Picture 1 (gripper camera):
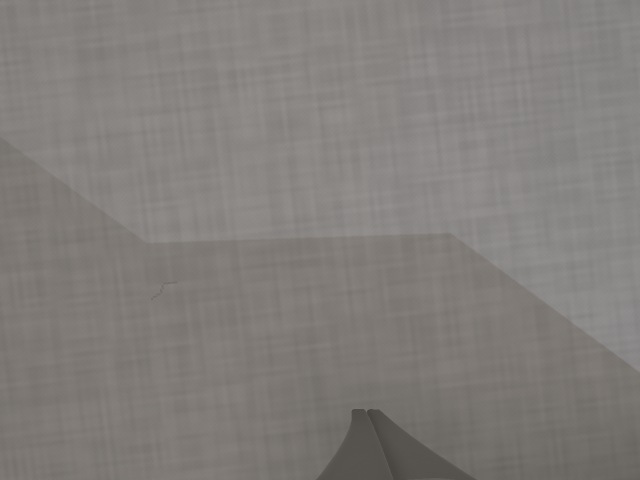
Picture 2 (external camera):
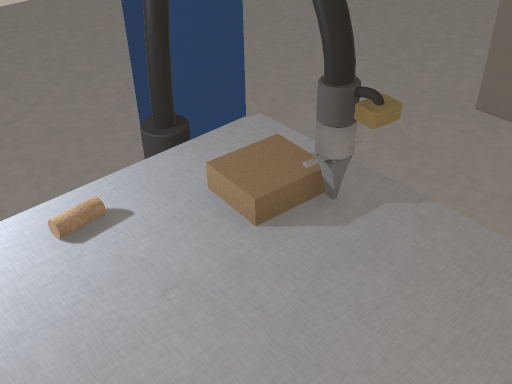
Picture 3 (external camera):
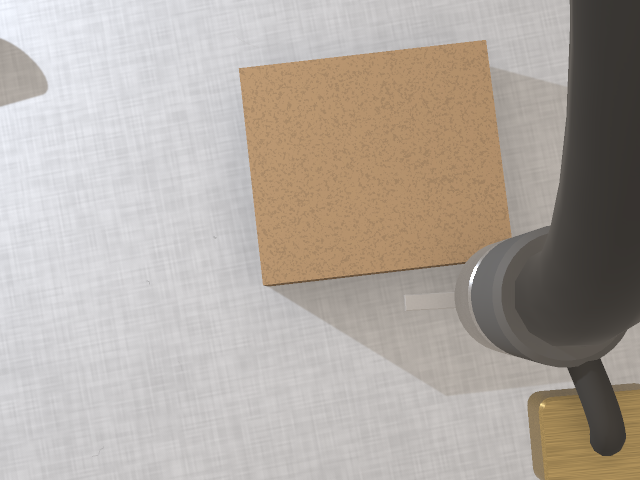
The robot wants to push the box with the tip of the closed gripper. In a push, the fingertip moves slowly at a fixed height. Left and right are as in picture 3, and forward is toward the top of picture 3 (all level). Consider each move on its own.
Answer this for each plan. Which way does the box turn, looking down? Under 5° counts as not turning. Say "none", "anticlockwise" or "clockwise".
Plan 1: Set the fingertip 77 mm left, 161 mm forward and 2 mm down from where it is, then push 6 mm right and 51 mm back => none
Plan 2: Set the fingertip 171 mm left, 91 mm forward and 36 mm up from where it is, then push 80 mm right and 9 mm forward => clockwise
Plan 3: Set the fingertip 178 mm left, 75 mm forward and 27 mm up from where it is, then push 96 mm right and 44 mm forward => clockwise
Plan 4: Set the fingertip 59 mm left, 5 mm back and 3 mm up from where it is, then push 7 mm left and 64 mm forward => none
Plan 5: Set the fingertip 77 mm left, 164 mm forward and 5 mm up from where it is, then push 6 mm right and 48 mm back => none
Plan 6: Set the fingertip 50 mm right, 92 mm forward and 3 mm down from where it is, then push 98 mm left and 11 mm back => none
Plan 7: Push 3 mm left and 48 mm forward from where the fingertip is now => anticlockwise
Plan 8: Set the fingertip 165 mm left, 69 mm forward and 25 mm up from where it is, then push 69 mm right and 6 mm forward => none
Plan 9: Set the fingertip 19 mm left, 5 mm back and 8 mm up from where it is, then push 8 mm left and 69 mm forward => anticlockwise
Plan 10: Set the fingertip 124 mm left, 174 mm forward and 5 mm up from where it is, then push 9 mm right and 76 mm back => anticlockwise
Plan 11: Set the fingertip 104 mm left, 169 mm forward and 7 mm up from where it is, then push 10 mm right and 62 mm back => anticlockwise
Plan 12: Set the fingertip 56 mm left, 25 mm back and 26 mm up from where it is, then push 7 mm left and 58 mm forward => none
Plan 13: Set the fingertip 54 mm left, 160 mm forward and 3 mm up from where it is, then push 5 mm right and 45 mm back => clockwise
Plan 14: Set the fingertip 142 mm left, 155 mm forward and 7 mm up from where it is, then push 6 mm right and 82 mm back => anticlockwise
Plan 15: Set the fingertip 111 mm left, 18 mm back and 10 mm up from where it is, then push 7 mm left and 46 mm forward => clockwise
